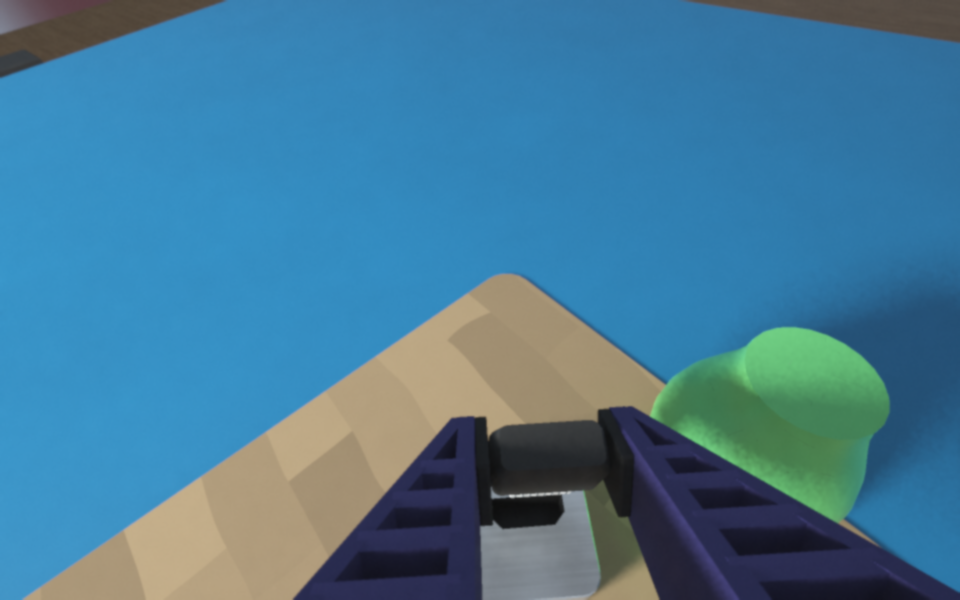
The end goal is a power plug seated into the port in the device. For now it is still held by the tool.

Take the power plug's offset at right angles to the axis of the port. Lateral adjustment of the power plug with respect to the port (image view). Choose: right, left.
Left

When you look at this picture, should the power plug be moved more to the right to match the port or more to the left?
left

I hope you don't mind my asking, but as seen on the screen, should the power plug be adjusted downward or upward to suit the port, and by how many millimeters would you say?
Downward, 2.5 mm

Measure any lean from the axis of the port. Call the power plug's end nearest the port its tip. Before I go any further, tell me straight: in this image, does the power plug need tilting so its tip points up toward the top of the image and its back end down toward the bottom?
No

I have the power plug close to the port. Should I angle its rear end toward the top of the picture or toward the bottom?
Top
